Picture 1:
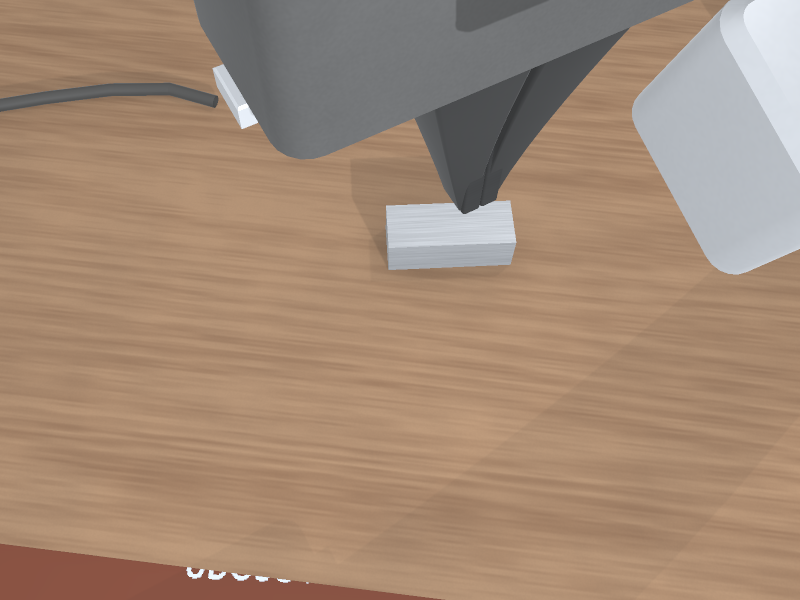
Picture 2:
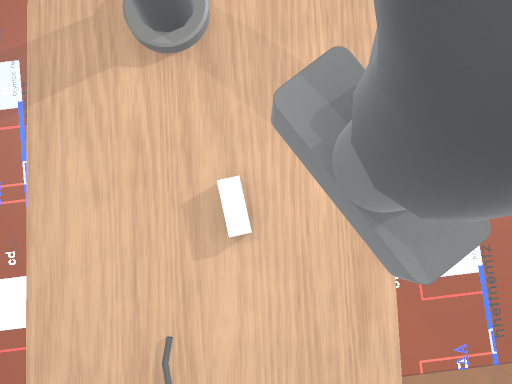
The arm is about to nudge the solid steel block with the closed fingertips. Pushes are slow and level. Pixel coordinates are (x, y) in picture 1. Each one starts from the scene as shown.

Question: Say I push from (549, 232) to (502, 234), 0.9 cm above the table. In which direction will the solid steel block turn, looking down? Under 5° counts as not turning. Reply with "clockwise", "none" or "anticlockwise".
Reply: none

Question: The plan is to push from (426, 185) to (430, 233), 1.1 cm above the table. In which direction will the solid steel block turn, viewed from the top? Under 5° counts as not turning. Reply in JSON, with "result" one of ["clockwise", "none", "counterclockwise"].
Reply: {"result": "counterclockwise"}

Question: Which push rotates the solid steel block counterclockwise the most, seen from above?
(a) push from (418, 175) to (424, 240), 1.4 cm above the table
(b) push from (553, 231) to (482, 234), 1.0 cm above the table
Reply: (a)

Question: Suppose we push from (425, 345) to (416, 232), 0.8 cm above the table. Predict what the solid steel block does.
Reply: It slides, and turns clockwise by about 40° (seen from above).

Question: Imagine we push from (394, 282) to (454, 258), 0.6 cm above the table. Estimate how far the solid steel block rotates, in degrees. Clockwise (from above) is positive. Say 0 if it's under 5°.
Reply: 0

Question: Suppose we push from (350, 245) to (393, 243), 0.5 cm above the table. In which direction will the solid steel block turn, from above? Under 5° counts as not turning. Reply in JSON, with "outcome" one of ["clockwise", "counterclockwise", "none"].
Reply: {"outcome": "none"}
